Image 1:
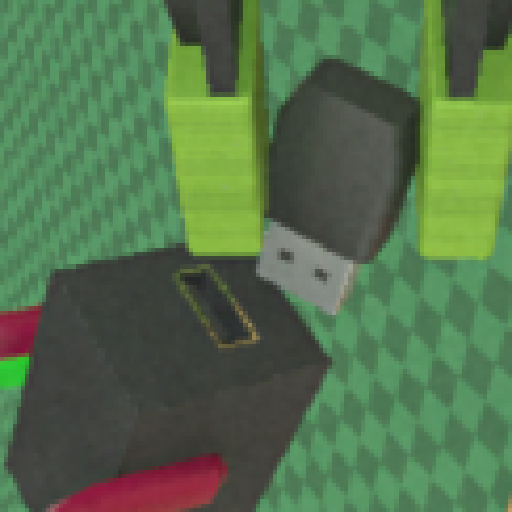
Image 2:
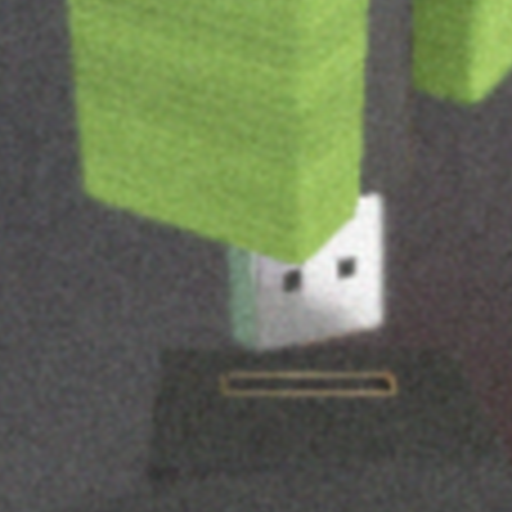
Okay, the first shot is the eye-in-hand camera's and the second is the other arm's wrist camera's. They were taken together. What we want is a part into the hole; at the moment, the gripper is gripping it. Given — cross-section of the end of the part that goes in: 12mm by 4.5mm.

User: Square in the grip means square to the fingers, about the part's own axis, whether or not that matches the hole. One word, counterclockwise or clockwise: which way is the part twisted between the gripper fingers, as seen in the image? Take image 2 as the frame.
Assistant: clockwise

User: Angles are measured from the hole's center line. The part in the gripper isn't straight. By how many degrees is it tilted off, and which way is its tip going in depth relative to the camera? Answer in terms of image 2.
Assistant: 6°, tip away from the camera

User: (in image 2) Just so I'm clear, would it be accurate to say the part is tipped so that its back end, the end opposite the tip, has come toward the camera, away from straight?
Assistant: Yes

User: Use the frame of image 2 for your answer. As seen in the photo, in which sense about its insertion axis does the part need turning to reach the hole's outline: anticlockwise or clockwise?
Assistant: clockwise

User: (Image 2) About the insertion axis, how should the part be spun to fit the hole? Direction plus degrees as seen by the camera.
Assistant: CW 30°

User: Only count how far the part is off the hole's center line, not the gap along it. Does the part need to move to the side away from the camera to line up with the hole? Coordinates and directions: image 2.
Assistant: No

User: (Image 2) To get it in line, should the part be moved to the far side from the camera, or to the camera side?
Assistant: To the camera side, 13.1 mm.
